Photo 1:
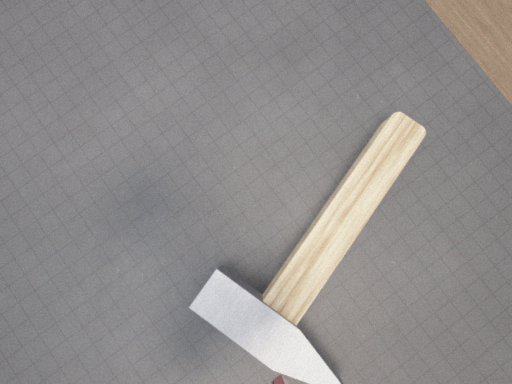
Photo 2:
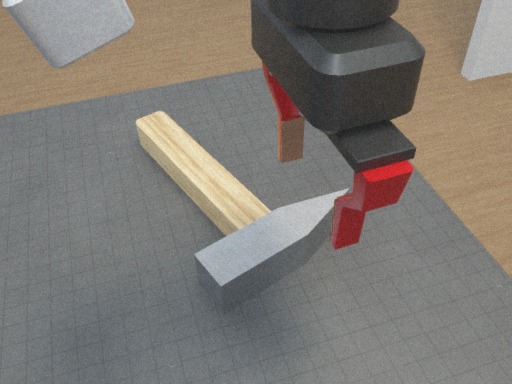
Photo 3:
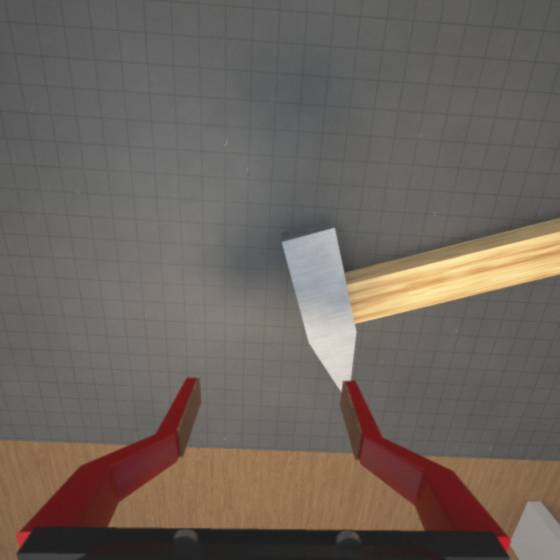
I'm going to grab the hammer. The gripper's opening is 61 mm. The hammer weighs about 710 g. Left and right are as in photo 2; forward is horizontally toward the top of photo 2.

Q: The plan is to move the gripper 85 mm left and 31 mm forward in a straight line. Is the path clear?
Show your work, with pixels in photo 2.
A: Path of the gripper's tip: (314, 196) to (161, 160)
Height above the table: 87 mm to 87 mm
Nothing is in the way.
Answer: Yes.
